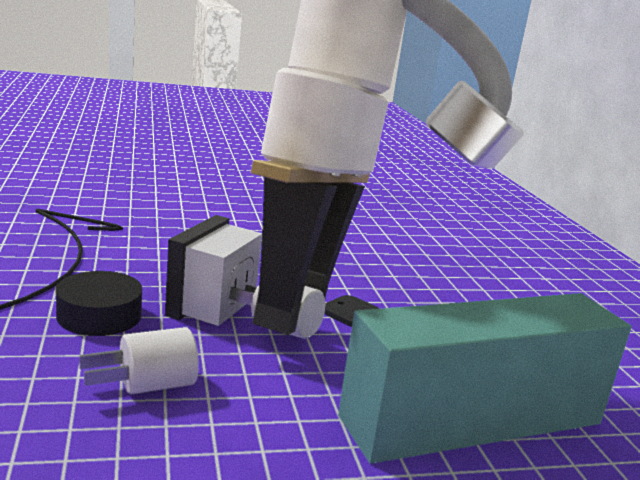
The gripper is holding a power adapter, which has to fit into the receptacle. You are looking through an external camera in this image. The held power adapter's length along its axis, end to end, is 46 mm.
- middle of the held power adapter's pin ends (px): (237, 291)
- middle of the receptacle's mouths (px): (241, 280)
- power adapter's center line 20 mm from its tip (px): (268, 300)
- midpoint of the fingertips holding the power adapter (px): (288, 320)
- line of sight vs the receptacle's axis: 66°
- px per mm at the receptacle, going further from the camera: 0.8
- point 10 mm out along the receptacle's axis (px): (258, 285)
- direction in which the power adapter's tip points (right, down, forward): [-0.85, -0.21, 0.49]
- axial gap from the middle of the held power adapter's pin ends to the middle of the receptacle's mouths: 1.5 mm
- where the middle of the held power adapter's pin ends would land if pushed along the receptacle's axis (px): (235, 290)
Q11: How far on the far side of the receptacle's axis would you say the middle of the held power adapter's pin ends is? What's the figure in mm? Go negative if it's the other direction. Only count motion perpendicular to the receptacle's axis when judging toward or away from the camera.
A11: -3.5
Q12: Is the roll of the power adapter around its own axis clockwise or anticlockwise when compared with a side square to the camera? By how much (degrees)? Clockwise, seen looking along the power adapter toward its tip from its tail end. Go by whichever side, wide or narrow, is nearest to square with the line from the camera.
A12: 16° anticlockwise
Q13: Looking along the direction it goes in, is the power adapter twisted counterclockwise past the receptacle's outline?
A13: No.
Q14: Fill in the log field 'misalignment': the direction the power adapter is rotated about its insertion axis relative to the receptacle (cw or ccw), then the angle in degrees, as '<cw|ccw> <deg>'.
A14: cw 13
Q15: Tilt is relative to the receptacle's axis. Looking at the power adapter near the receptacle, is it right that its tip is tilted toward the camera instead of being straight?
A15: No
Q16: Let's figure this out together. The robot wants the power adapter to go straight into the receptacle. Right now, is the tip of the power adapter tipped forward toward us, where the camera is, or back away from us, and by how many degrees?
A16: Back away from us, 11 degrees.
